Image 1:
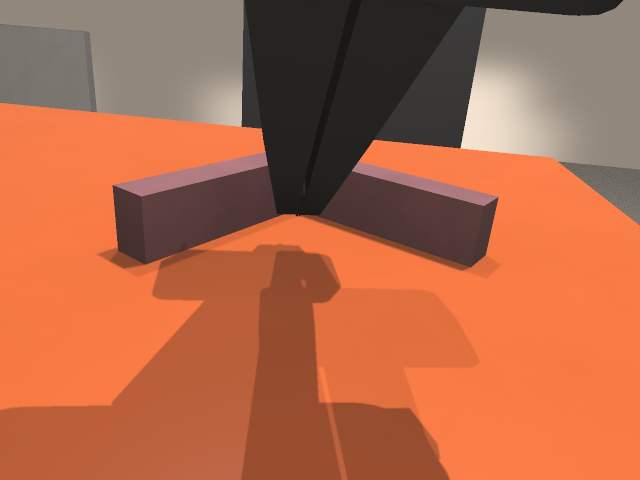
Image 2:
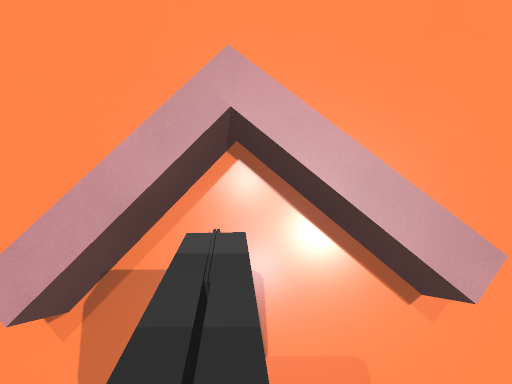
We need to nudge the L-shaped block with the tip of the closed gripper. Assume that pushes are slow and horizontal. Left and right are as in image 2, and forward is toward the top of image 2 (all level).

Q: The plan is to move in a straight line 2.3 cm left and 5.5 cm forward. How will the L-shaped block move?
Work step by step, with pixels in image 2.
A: The push goes from [219, 248] to [158, 87].
In image 2, it goes mostly up.
The center of mass is at [238, 183]. Projected to the push's height, it's at [237, 176].
The push's line passes left of the center of mass.
Pushing up, left of the center of mass, turns it clockwise.
Answer: It slides, and turns clockwise by about 20° (seen from above).
